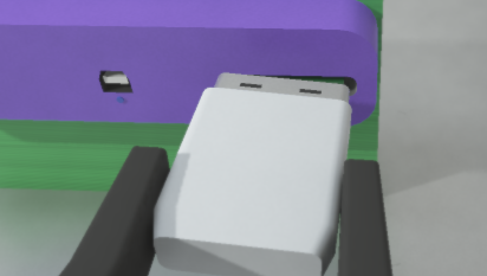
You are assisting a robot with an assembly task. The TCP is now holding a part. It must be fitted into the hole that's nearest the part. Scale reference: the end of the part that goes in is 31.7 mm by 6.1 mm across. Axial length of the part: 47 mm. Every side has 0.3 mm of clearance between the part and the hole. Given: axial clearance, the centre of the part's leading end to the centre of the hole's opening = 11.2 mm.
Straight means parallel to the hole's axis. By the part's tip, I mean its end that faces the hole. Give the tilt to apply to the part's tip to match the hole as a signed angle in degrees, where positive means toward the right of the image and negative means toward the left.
-3°

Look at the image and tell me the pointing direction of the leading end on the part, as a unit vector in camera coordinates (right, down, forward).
[0.10, -0.62, 0.78]

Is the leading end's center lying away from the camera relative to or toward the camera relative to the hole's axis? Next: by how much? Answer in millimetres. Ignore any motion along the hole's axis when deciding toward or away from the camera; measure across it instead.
Toward, 8.5 mm

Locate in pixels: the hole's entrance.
(295, 85)

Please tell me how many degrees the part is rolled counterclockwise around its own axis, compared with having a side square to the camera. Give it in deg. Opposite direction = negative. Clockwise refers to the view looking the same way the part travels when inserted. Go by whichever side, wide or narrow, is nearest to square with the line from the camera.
12

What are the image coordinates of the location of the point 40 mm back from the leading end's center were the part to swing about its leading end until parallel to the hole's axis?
(257, 227)

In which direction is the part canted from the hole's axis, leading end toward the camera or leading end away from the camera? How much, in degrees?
Toward, 1°

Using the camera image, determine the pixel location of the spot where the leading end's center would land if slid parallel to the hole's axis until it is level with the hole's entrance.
(289, 58)

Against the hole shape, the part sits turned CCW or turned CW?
CW

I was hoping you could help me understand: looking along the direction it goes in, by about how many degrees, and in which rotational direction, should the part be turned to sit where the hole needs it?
3° counterclockwise

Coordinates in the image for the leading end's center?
(283, 87)
